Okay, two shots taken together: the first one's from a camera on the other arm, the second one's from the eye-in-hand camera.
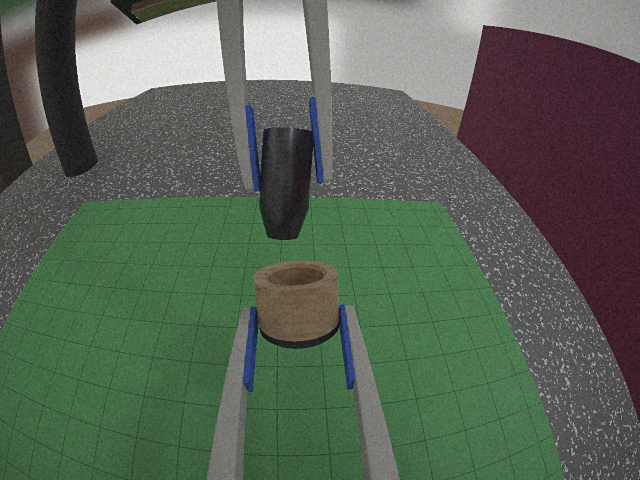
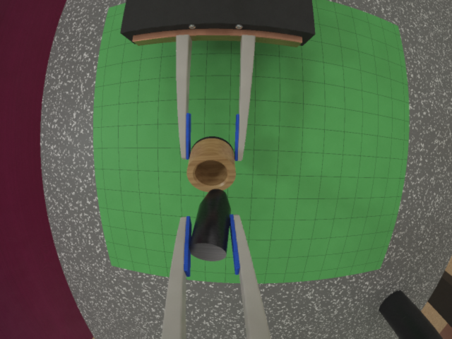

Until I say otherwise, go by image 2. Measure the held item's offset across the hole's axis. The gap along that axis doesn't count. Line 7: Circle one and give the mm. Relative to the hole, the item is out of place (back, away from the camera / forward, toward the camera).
Back, away from the camera, 6 mm
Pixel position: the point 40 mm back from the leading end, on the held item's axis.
(208, 247)
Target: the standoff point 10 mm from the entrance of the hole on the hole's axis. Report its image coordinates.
(210, 184)
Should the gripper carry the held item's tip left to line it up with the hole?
yes
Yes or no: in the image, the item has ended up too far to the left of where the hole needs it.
No
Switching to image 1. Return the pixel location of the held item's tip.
(282, 236)
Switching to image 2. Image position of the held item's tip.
(217, 195)
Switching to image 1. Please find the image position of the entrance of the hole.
(295, 273)
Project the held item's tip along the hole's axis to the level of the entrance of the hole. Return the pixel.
(285, 269)
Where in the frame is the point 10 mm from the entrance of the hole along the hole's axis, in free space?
(293, 249)
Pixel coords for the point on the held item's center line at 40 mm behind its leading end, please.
(288, 139)
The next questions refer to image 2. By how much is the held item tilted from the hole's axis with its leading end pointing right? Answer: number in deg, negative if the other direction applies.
6
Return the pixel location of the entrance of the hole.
(211, 174)
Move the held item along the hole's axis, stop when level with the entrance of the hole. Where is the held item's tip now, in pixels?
(217, 181)
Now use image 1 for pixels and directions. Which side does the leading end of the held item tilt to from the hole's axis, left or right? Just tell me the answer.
left
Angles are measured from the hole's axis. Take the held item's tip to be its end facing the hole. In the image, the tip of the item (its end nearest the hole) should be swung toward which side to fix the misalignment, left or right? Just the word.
right
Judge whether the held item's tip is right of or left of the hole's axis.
left
